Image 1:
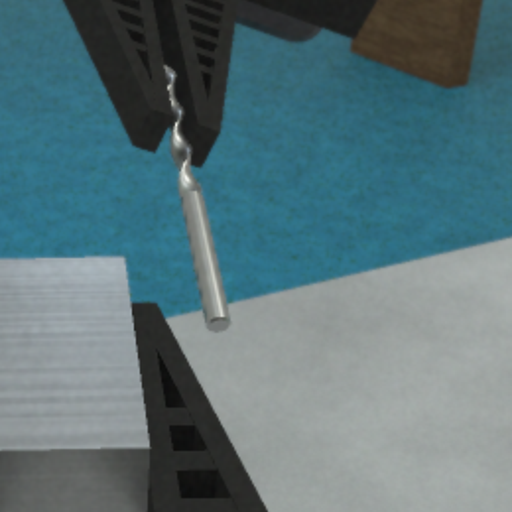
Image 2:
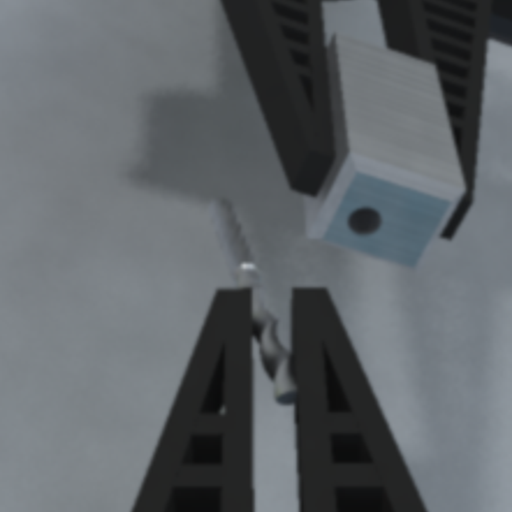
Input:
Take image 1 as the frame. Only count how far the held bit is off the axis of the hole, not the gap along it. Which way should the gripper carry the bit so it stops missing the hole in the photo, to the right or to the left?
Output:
It should carry it to the left.
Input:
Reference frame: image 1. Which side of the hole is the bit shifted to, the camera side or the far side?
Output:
The far side, 8 mm.
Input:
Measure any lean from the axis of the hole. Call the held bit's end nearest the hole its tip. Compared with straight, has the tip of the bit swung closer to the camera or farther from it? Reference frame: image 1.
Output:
farther
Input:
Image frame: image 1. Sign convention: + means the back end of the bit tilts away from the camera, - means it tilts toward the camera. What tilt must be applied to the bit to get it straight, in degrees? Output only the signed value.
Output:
+17
